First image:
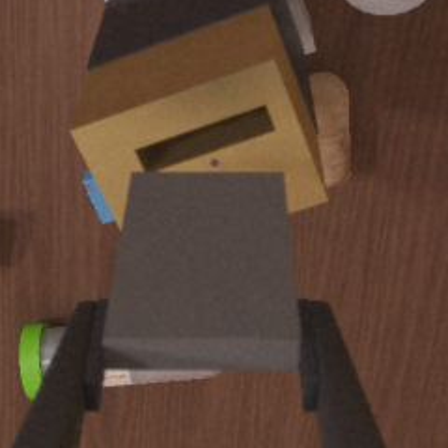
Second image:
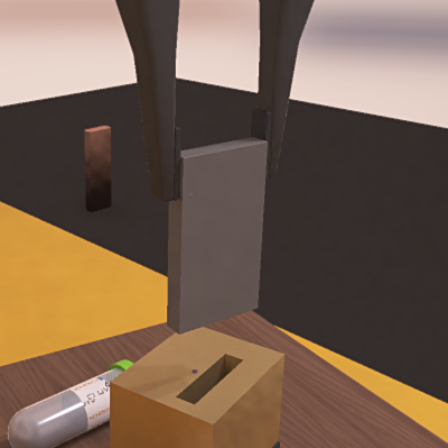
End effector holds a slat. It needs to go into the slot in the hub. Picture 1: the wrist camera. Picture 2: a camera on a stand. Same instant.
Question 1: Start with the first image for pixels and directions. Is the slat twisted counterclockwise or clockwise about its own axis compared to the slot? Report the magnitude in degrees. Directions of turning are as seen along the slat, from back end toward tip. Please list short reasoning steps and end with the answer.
Across its tip, its midline runs from (132, 184) to (283, 185)
Matched to the slot, that would run from (138, 208) to (279, 161)
So it's rolled about 21° clockwise
Answer: Clockwise, 21°

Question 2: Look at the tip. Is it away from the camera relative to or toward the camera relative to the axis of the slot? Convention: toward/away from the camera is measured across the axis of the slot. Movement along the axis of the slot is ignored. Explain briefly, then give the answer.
The first image: tip at (207, 184), slot at (204, 140)
The second image: tip at (213, 317), slot at (211, 377)
Let g be the gap along the axis, d the offset away from the first image's camera, and s the offset to the right in the first image
s ≈ 1.1 mm
In the first image it looks 9.7 mm out along the axis: 0.45 g + 0.89 d = 9.7
In the second image it looks 19.4 mm out along the axis: 0.85 g + 0.42 d - 0.33 s = 19.4
Solving: g = 23.8 mm, d = -1.1 mm
Answer: Toward

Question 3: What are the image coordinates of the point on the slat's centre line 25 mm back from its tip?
(205, 247)

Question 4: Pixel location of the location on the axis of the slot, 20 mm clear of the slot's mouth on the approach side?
(202, 181)

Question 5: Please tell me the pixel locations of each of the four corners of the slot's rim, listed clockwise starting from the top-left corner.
(134, 149), (265, 104), (276, 130), (146, 174)

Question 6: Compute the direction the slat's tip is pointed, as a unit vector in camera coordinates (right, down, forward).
[0.00, -0.49, 0.87]

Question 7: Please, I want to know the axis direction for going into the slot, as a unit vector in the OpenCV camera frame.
[0.00, -0.49, 0.87]

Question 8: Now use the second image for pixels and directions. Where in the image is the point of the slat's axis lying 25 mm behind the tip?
(216, 247)

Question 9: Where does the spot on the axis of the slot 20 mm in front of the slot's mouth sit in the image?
(213, 325)

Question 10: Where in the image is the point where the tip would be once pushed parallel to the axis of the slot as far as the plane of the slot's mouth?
(210, 380)

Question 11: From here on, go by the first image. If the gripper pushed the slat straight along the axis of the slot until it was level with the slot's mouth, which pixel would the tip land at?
(209, 135)
